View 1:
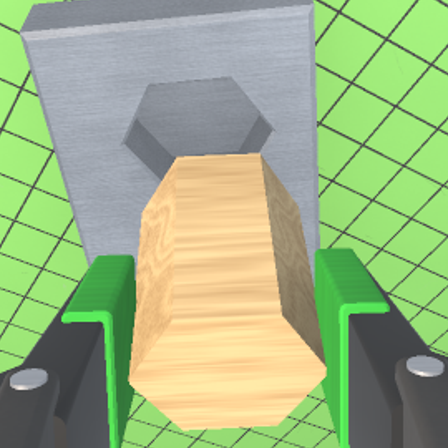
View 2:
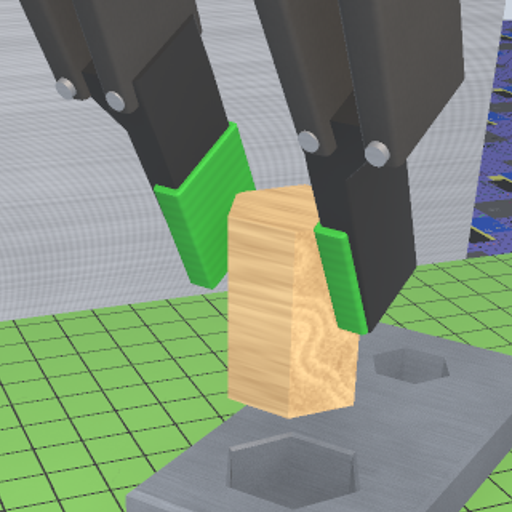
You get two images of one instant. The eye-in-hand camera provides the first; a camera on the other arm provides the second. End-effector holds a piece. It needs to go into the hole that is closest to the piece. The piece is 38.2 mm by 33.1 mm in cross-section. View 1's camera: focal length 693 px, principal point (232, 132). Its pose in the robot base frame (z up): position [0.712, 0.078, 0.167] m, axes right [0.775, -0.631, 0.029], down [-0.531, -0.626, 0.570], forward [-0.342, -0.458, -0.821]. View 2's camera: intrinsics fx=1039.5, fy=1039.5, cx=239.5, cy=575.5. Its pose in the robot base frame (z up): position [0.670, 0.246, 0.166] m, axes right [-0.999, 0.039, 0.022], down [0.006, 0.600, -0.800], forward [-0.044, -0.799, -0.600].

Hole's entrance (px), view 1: (198, 139)
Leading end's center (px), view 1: (220, 209)
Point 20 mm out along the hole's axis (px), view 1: (197, 187)
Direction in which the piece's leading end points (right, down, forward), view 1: [-0.05, -0.57, 0.82]
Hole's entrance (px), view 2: (292, 468)
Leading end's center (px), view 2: (293, 385)
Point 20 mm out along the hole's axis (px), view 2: (296, 403)
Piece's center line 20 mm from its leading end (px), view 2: (295, 315)
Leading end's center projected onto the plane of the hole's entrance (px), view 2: (289, 453)
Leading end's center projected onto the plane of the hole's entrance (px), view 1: (219, 157)
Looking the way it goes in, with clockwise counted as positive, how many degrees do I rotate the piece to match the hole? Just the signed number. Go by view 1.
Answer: -4
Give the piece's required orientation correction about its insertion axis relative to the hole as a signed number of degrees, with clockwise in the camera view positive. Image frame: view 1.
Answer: -4°
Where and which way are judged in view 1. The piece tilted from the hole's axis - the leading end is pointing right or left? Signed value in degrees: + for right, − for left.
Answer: -1
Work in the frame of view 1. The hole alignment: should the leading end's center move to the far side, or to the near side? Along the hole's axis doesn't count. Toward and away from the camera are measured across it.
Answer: Near side
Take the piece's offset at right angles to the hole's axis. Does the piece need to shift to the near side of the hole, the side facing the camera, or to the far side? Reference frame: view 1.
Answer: near
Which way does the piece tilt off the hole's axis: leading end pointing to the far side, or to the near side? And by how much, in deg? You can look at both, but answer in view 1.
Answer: 0°
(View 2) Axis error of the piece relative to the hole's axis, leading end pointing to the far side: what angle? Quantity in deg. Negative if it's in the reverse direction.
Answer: 0
